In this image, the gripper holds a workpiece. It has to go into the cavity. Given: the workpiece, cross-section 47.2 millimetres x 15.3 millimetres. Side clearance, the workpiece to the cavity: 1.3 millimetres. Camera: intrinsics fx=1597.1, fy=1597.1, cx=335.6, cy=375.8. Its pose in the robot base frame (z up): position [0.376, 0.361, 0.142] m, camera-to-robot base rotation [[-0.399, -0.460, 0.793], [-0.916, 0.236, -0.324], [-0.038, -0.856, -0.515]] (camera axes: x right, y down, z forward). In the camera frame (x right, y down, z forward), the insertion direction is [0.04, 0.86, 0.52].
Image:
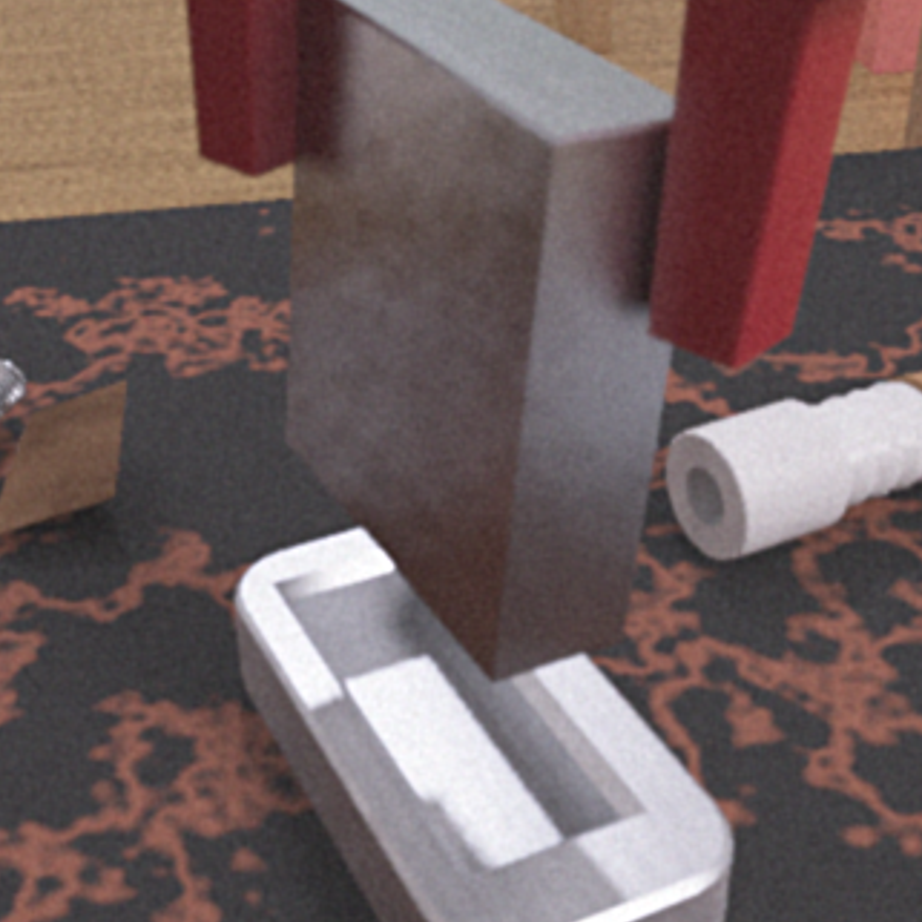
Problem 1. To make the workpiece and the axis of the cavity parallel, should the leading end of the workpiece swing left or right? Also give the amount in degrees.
4 degrees right
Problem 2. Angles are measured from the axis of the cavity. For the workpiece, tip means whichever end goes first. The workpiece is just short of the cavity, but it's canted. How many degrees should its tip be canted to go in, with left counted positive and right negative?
-4°
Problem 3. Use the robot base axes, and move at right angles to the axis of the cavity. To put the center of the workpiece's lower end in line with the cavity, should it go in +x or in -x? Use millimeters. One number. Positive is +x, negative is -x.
-0.2
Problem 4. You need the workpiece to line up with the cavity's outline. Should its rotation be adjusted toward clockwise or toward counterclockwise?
It should be adjusted toward clockwise.
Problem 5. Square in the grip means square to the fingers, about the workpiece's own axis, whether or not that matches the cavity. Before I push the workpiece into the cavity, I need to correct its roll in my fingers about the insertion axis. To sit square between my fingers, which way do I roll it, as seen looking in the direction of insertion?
Counterclockwise
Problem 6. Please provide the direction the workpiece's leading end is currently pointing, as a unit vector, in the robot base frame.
[0.02, 0.08, -1.00]
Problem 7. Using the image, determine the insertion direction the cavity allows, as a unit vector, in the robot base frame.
[0.00, 0.00, -1.00]
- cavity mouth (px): [441, 686]
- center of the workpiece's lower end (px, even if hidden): [439, 536]
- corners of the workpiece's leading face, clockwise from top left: [291, 445], [397, 420], [615, 644], [493, 683]
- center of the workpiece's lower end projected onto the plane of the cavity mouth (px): [440, 685]
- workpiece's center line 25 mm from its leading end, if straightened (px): [438, 339]
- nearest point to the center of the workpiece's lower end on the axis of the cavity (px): [440, 537]
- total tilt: 4 degrees
